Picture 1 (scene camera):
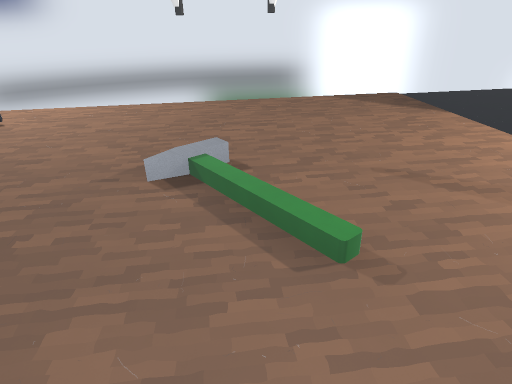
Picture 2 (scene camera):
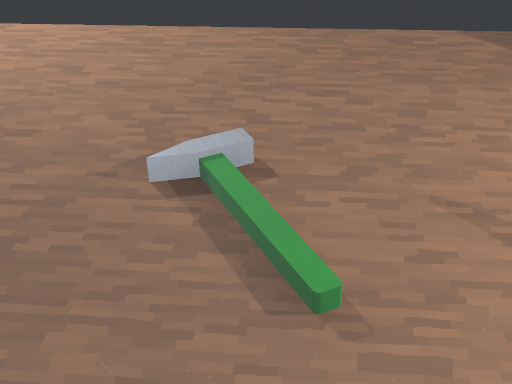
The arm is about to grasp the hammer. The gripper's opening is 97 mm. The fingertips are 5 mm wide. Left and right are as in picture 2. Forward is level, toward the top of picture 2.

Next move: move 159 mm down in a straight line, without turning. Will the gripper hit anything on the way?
Yes.
